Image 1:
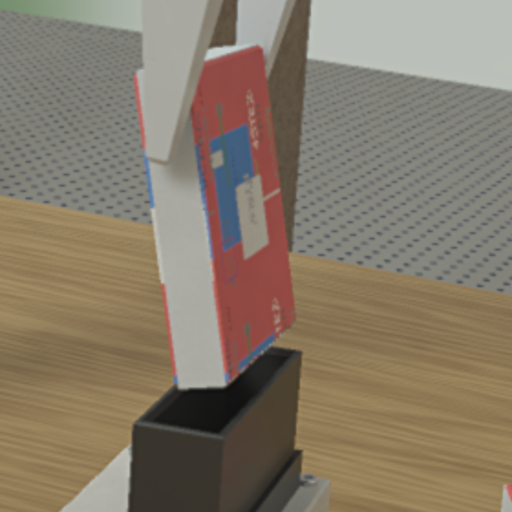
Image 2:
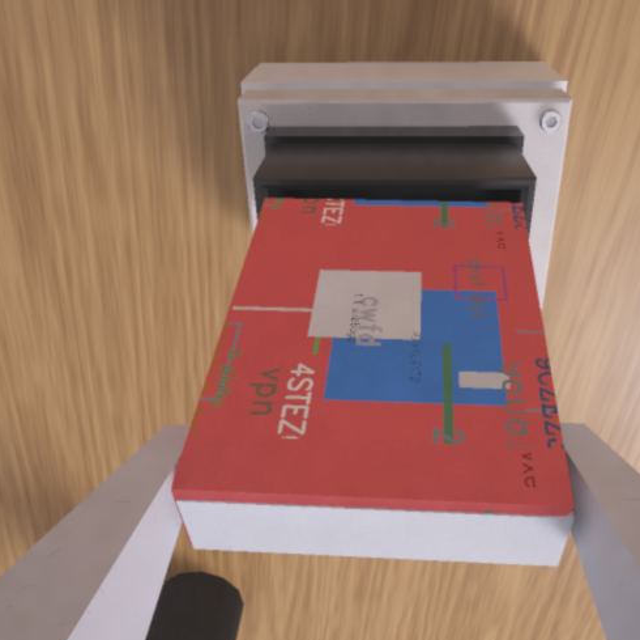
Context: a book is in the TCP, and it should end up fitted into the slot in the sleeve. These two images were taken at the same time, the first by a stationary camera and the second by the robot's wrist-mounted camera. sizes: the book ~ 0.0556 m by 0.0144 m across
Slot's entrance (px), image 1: (223, 383)
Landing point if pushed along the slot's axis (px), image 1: (237, 385)
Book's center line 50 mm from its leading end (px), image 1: (216, 170)
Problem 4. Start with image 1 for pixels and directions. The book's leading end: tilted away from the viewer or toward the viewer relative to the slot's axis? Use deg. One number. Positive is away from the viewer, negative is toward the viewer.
-6
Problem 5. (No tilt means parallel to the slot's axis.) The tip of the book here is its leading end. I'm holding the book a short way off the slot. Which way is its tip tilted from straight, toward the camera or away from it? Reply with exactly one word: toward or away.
toward
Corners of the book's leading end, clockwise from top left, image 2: (268, 199), (519, 203), (511, 252), (275, 247)
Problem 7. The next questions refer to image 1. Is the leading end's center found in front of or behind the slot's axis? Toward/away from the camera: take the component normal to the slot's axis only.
In front
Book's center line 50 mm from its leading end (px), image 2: (380, 384)
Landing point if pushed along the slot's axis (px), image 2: (392, 213)
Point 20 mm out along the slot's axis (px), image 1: (228, 312)
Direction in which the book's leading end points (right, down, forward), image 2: [0.06, -0.72, 0.69]
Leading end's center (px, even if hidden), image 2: (392, 226)
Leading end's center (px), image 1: (239, 354)
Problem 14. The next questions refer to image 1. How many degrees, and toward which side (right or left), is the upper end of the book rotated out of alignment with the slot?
11° to the left
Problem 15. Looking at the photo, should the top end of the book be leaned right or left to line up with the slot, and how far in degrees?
Right, 11°
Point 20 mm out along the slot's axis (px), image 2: (394, 262)
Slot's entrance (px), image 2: (393, 228)
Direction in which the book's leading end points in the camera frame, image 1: [0.10, 0.99, 0.11]
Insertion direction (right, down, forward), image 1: [-0.10, 0.98, 0.19]
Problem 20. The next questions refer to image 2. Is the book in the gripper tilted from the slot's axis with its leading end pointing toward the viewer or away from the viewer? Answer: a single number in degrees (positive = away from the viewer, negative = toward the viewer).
-12
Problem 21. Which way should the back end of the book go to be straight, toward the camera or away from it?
Toward the camera, by 12°.
